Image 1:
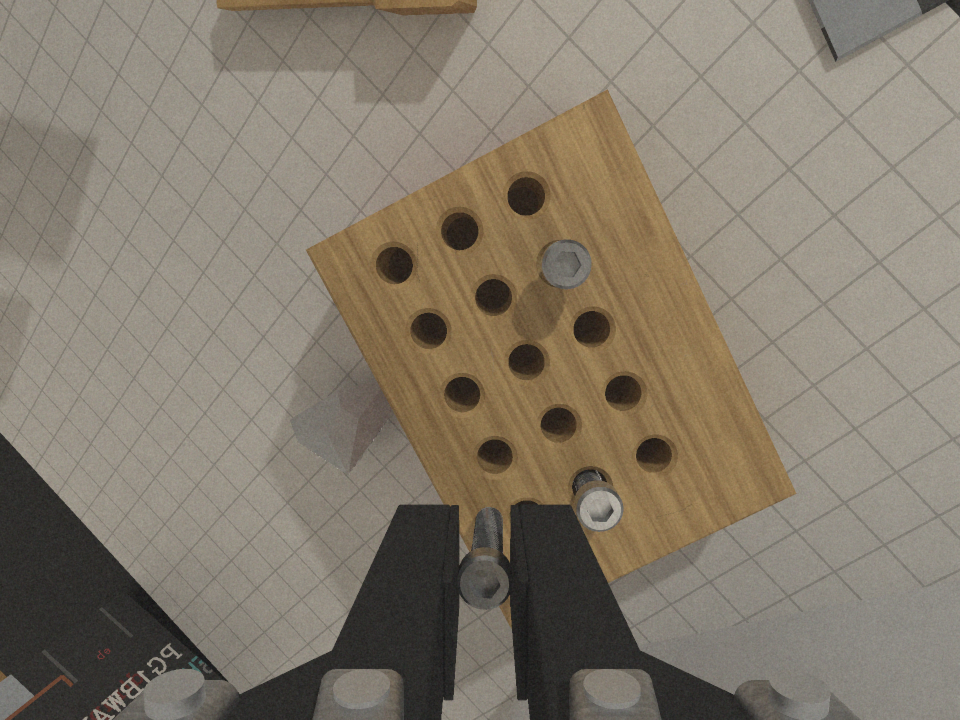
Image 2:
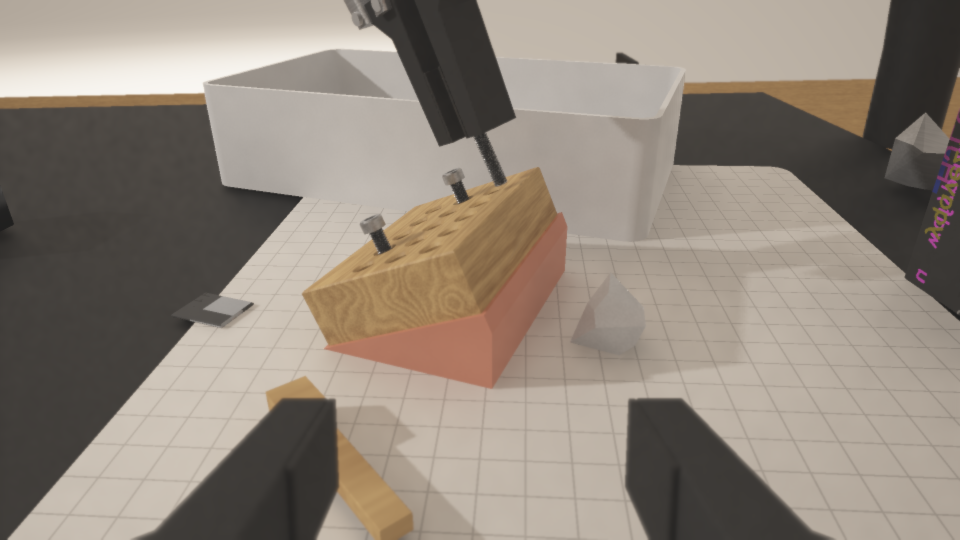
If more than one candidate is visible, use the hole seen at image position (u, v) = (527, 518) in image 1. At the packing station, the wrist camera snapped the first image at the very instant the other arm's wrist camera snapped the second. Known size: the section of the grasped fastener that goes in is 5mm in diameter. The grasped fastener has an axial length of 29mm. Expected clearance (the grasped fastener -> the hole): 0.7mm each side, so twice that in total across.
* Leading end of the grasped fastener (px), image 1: (489,519)
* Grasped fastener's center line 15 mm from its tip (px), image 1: (487,548)
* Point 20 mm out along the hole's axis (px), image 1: (533,566)
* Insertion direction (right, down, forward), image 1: [0.01, -0.15, 0.99]
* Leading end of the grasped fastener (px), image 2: (501,183)
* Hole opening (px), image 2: (493,190)
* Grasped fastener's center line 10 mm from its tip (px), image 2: (489,157)
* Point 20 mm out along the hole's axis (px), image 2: (471,138)
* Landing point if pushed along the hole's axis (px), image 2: (503,189)
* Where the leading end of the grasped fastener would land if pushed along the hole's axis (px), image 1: (489,515)
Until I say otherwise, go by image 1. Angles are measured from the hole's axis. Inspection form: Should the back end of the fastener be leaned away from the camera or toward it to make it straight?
The back end should be leaned 4° away from the camera.
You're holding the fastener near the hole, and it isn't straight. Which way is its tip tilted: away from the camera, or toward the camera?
away
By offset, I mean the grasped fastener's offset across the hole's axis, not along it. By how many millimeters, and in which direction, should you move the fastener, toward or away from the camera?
1.2 mm away from the camera
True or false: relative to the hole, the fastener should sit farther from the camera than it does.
True
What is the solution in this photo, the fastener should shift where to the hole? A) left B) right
B
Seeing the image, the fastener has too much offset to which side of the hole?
The left
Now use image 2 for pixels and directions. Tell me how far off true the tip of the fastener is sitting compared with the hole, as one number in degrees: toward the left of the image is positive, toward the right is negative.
-2°
